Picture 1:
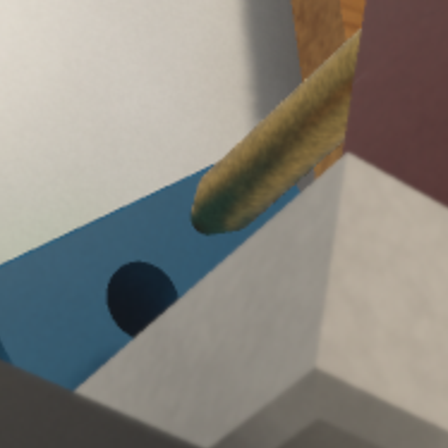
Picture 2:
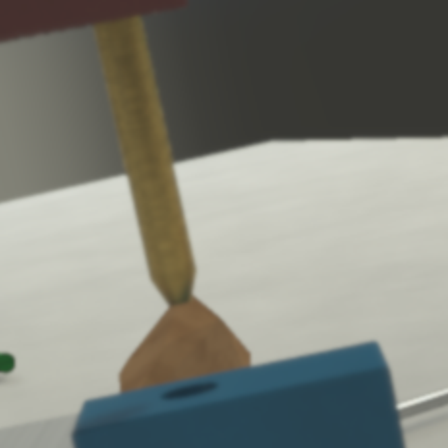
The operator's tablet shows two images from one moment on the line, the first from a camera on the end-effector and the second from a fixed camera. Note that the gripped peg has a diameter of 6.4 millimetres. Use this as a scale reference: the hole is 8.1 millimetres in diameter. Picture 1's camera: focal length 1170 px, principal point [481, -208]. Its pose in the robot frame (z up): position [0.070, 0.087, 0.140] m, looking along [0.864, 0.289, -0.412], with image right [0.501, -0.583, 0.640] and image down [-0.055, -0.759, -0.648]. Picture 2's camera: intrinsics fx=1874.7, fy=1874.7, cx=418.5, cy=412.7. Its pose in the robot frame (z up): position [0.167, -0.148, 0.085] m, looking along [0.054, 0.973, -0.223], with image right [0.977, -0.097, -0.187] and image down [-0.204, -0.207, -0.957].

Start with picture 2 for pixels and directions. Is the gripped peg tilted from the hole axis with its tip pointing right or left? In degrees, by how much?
0 deg

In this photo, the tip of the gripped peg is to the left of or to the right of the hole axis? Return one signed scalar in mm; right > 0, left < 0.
+1

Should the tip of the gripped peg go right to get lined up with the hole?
No

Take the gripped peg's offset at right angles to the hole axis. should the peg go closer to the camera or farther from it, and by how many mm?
closer to the camera, 2 mm

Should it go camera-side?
Yes.

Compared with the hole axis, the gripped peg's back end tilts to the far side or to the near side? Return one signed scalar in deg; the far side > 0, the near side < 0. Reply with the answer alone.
0
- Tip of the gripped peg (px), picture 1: [204, 219]
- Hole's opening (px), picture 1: [143, 300]
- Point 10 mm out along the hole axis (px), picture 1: [198, 251]
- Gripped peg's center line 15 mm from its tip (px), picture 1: [294, 138]
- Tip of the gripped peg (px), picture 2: [179, 302]
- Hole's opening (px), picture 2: [189, 391]
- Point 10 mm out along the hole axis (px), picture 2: [173, 319]
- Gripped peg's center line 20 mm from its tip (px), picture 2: [146, 155]
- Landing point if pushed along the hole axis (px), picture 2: [198, 386]
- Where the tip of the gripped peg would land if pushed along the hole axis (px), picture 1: [141, 276]
